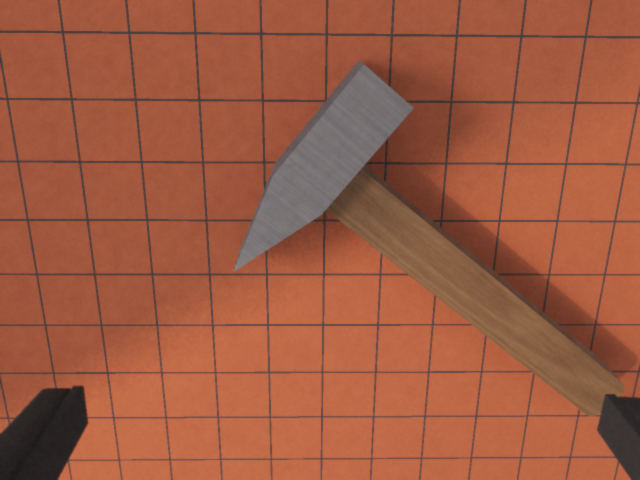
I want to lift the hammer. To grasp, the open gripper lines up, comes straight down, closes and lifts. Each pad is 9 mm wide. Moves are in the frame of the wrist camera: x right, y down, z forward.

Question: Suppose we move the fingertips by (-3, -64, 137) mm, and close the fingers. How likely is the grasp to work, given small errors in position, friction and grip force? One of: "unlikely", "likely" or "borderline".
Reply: borderline
